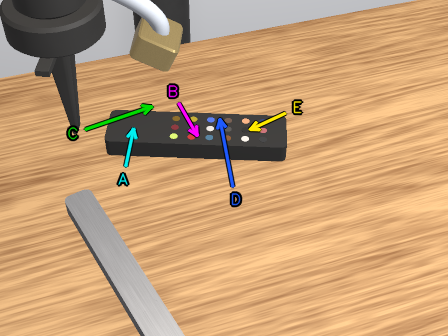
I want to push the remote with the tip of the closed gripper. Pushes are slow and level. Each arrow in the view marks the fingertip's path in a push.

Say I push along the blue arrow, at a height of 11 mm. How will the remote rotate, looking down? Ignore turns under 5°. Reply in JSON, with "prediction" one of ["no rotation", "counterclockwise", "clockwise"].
{"prediction": "counterclockwise"}
